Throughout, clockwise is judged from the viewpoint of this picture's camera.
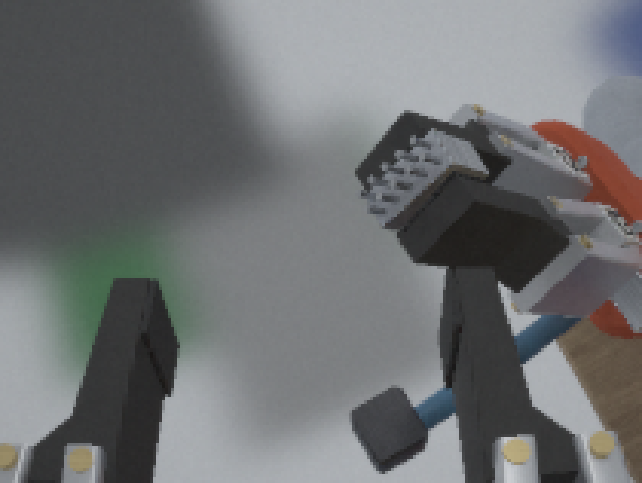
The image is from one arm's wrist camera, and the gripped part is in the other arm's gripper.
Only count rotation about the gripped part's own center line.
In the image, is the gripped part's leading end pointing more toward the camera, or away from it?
Toward
